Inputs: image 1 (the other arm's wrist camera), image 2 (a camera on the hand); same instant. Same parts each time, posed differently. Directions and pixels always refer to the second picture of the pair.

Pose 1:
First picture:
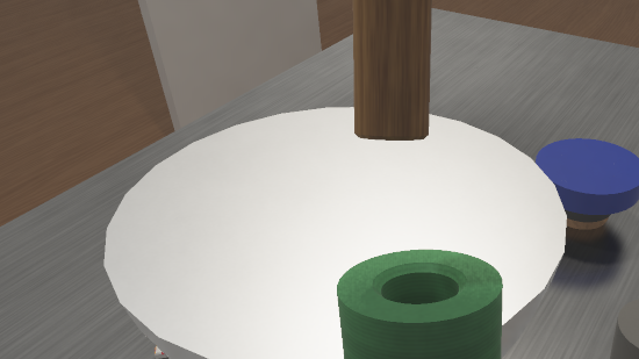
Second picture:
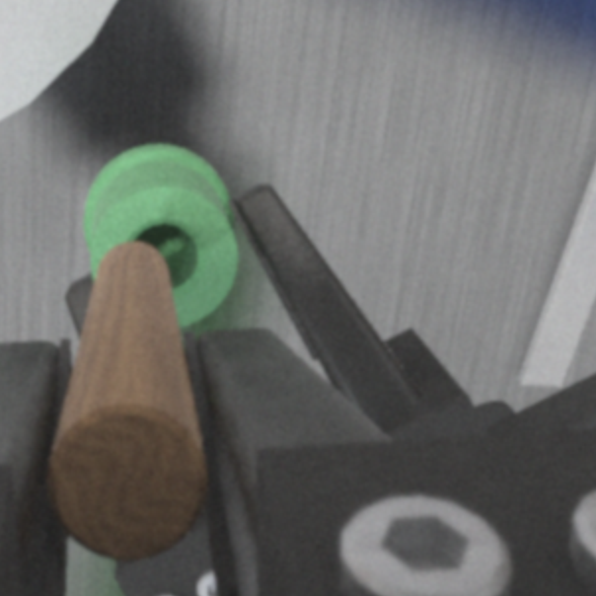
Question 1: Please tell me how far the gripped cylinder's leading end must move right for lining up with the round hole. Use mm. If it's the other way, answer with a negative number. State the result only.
4
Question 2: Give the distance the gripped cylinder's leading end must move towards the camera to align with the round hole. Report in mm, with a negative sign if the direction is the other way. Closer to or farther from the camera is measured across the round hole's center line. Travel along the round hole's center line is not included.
-4
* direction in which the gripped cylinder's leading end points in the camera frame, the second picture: [-0.01, -0.04, 1.00]

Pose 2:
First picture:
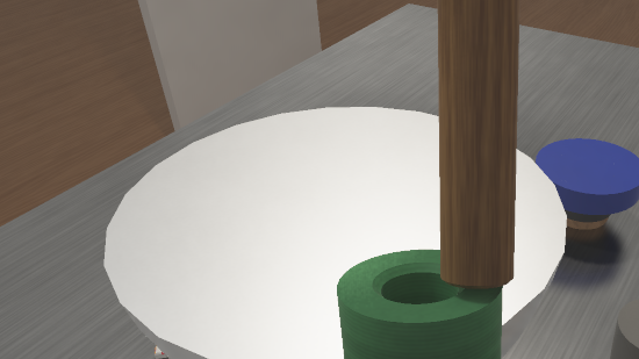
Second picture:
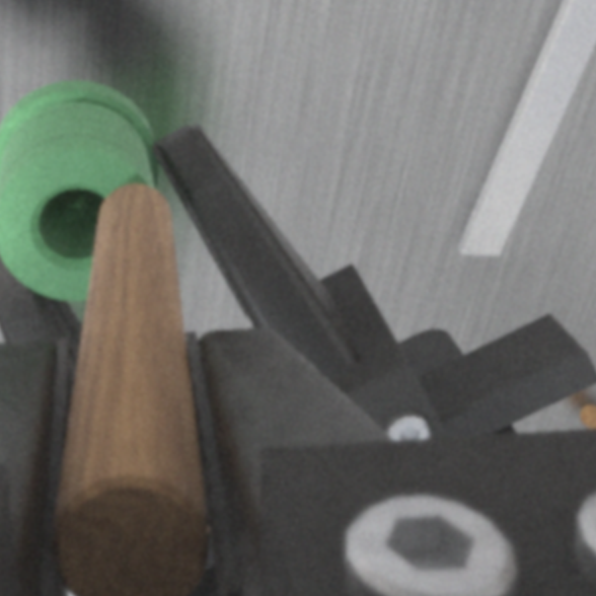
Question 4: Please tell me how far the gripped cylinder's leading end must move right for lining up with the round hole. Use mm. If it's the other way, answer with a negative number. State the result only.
-7
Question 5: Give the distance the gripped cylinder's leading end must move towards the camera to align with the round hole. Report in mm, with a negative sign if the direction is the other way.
-1
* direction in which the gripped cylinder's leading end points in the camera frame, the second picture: [-0.01, -0.19, 0.98]

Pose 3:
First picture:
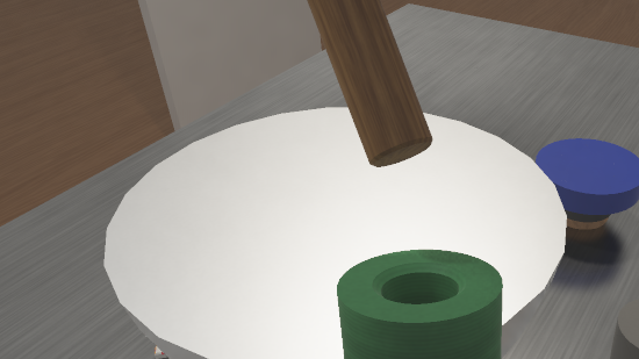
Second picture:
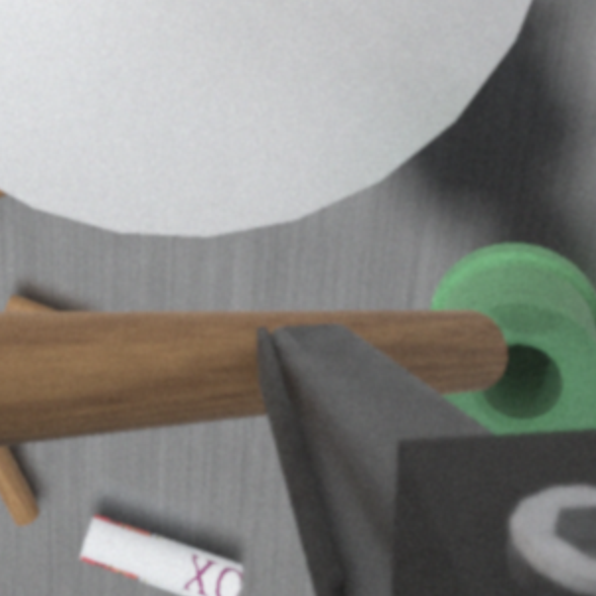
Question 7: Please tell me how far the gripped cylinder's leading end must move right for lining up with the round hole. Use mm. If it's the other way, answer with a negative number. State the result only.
5
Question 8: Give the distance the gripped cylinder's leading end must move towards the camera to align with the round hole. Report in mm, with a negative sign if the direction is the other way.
-9
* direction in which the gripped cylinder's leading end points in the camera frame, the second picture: [0.70, 0.10, 0.70]

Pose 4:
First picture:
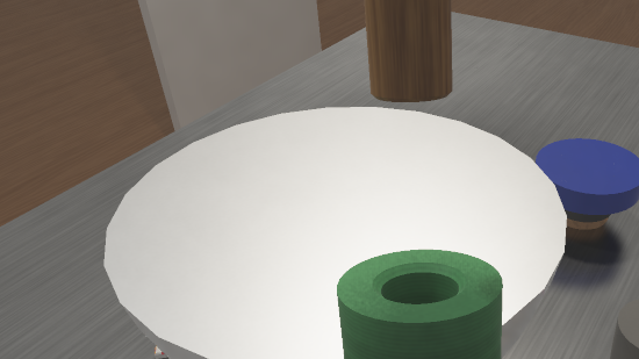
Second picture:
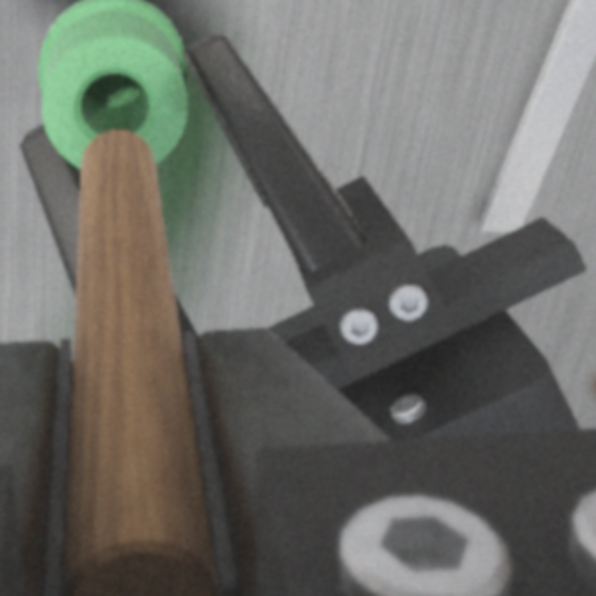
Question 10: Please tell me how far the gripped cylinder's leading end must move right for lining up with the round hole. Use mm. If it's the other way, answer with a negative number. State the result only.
0
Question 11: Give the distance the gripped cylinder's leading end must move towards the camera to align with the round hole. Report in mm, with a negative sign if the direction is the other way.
0
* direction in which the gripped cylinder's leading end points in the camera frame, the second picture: [-0.04, -0.33, 0.94]
